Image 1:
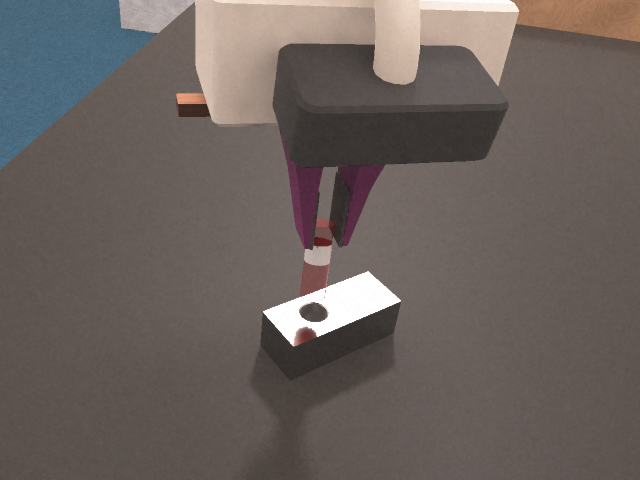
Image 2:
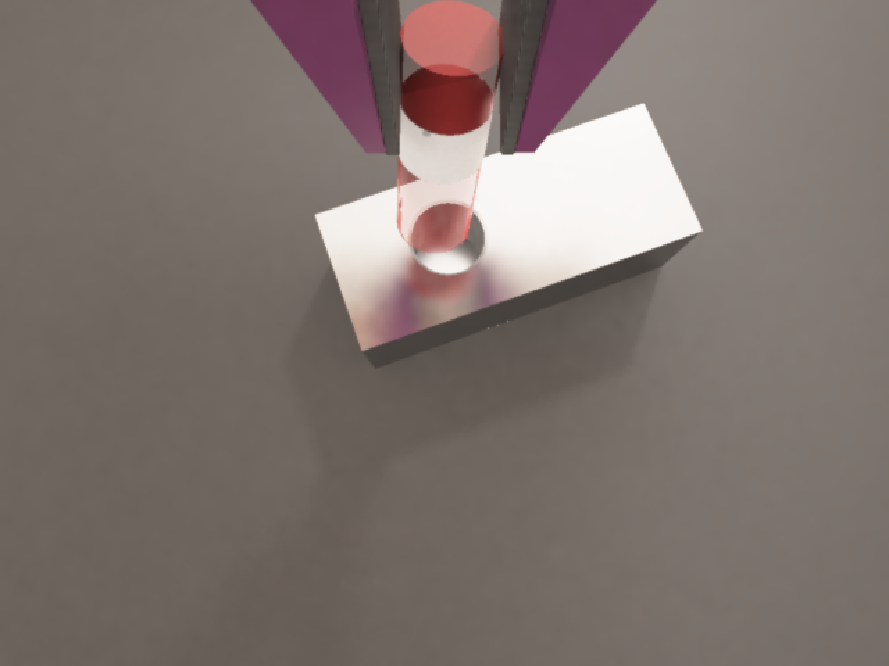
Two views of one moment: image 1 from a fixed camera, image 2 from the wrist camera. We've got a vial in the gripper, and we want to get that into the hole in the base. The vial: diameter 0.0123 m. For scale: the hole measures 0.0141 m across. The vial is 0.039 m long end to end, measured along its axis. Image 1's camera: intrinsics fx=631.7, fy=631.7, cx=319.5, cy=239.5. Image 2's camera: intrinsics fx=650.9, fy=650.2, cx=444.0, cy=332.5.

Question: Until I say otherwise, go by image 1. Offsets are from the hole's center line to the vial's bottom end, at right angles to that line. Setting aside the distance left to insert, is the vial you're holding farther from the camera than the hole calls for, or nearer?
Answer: Nearer

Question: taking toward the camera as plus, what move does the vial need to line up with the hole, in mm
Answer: -3 mm

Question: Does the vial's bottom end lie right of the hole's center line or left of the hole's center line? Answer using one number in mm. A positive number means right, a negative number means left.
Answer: -2

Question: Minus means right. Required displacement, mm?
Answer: -2 mm

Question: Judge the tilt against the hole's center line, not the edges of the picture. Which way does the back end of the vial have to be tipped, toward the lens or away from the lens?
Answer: Toward the lens
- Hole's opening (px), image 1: (313, 312)
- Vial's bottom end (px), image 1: (312, 296)
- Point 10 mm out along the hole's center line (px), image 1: (315, 296)
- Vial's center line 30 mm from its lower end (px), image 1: (319, 239)
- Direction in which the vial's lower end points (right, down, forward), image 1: [-0.11, 0.93, 0.35]
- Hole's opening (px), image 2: (448, 236)
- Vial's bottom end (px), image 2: (432, 225)
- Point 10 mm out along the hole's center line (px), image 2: (448, 217)
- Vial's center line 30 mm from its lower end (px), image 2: (447, 92)
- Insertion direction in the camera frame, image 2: [0.00, 0.19, 0.98]
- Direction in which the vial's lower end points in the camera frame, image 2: [-0.08, 0.42, 0.90]
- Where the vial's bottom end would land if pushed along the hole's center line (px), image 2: (434, 249)
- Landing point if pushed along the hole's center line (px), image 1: (310, 315)

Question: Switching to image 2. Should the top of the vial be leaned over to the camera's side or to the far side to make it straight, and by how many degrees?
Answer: To the camera's side, 14 degrees.

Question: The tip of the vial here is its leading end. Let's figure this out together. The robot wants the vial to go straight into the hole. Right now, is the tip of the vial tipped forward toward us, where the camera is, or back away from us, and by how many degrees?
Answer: Forward toward us, 14 degrees.
